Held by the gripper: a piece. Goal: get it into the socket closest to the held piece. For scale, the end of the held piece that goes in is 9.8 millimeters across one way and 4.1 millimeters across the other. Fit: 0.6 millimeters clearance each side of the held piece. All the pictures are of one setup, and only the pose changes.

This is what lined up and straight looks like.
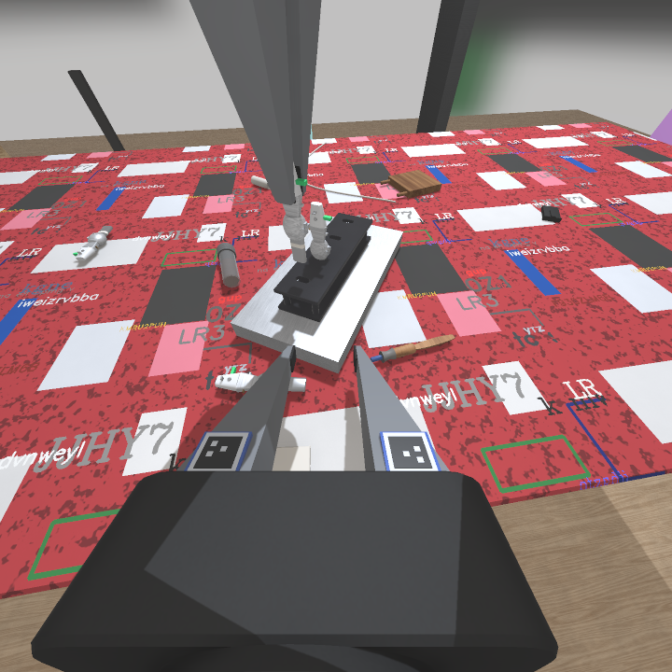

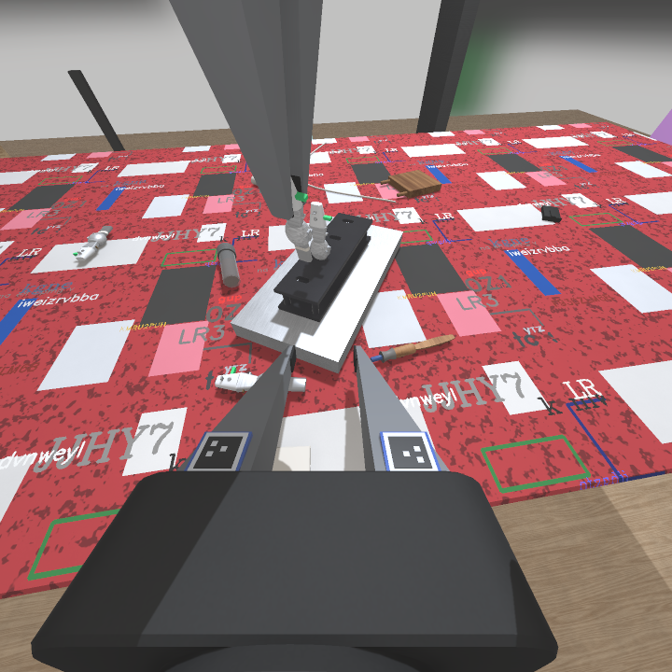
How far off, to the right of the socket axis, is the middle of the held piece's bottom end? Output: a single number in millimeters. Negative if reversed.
4
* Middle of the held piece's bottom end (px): (305, 258)
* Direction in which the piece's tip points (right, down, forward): [0.06, 0.35, 0.93]

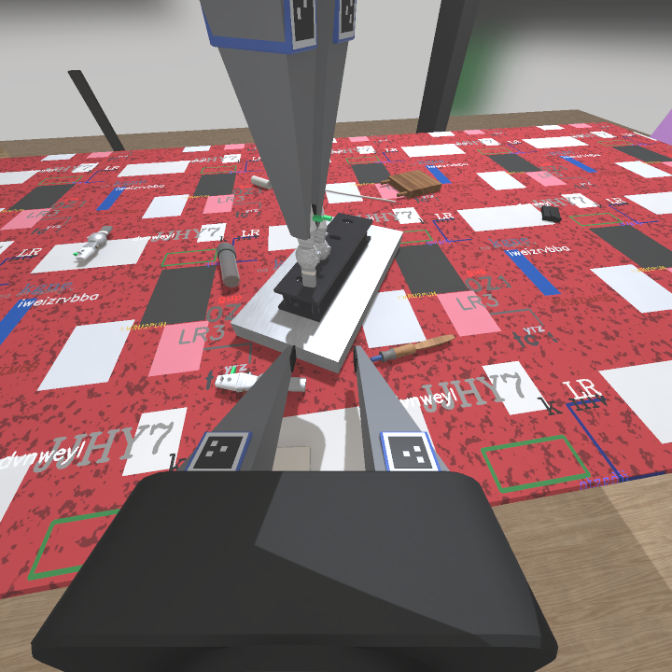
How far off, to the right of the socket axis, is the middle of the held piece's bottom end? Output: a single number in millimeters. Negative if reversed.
4
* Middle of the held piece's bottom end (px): (309, 285)
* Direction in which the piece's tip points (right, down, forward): [-0.02, 0.60, 0.80]

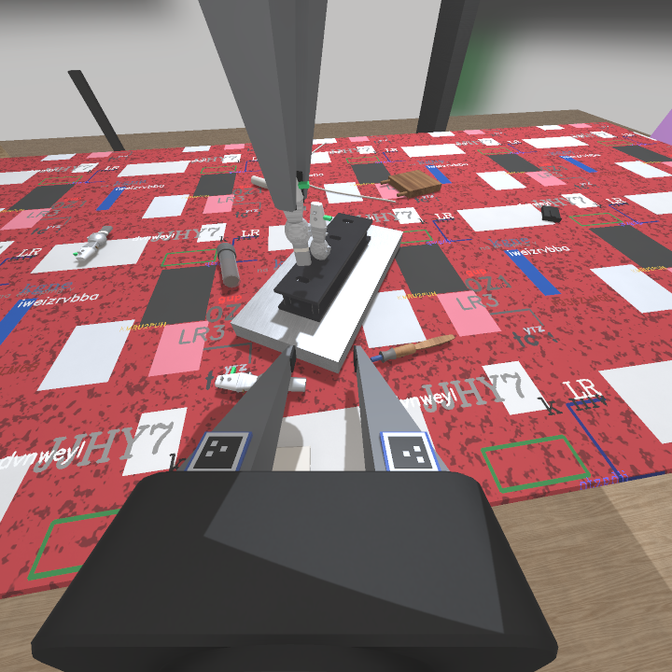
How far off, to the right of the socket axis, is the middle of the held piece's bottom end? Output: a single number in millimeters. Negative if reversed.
2
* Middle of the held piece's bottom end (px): (304, 263)
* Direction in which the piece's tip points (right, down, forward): [0.05, 0.55, 0.83]

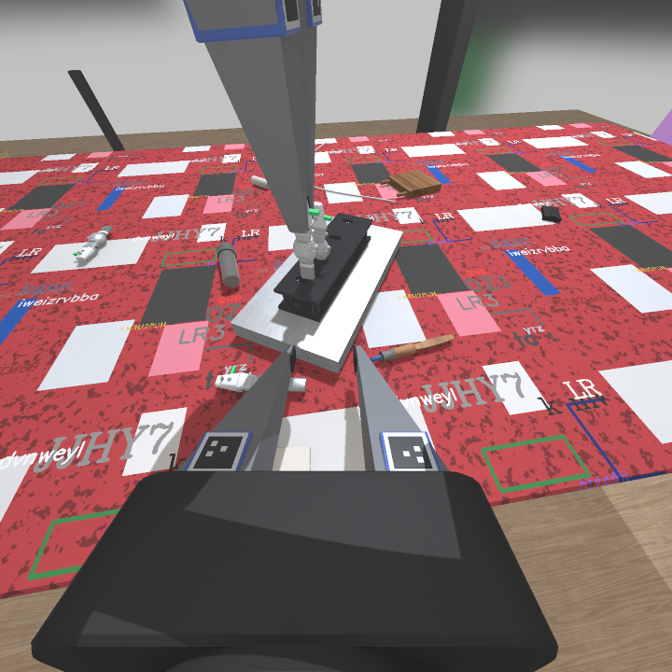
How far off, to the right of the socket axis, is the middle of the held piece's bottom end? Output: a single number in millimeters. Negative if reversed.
4
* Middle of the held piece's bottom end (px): (308, 277)
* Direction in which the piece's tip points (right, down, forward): [-0.01, 0.53, 0.84]

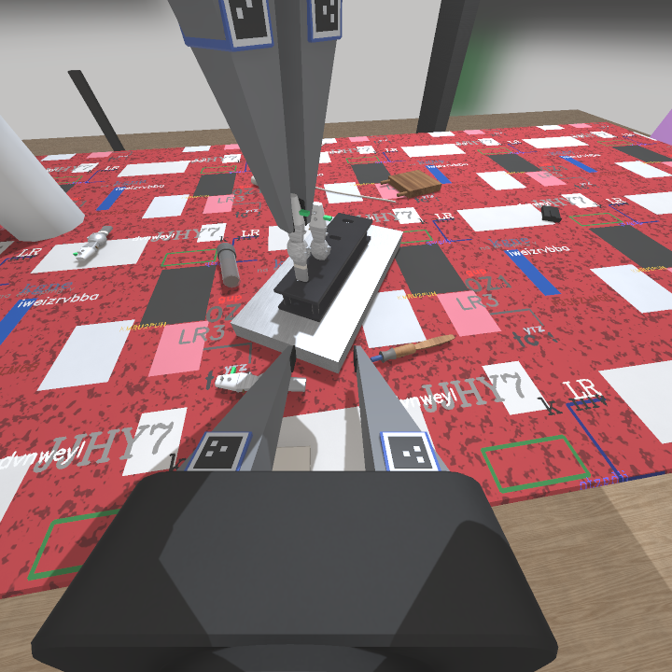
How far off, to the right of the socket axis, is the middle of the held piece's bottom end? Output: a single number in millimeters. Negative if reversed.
0
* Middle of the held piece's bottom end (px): (302, 279)
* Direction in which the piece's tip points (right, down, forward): [0.01, 0.61, 0.79]

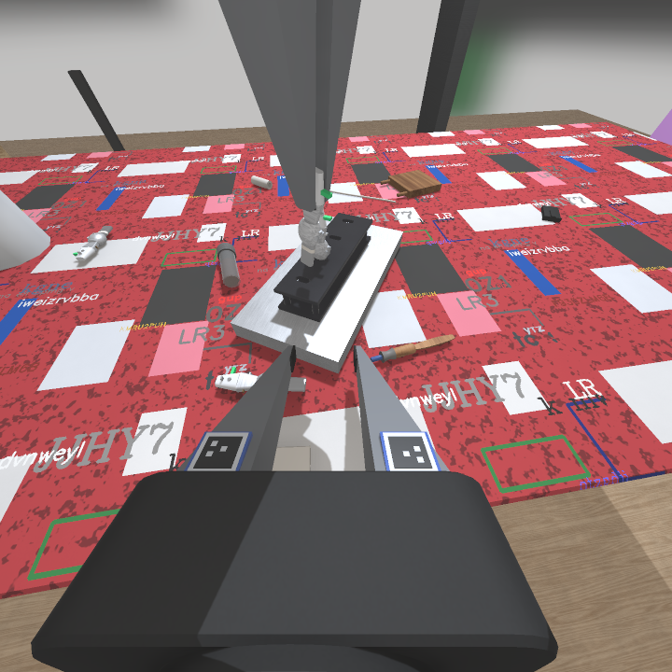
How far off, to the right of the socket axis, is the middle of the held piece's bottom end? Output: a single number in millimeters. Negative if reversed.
4
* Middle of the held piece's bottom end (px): (306, 262)
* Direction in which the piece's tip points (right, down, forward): [-0.17, 0.54, 0.82]

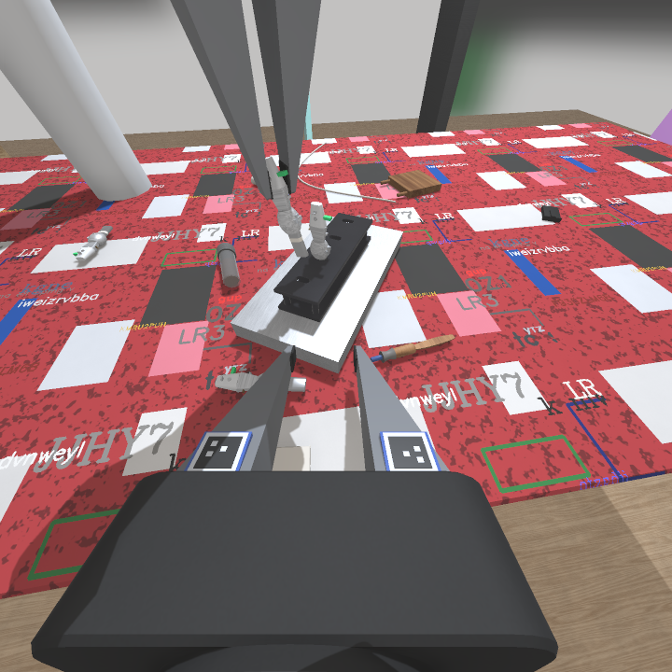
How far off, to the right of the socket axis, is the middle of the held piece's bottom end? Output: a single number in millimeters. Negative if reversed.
2
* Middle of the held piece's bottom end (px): (302, 255)
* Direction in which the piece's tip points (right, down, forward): [0.26, 0.69, 0.67]
